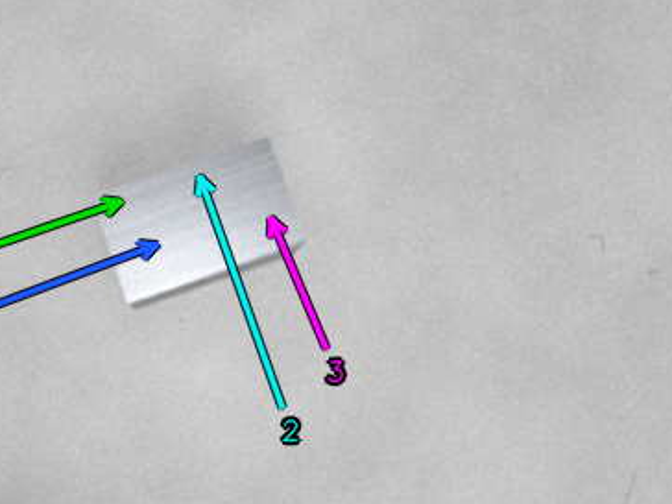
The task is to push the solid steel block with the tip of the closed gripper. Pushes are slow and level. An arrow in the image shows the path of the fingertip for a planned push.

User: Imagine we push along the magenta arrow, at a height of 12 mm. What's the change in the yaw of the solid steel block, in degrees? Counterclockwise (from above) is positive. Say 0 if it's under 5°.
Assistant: 24
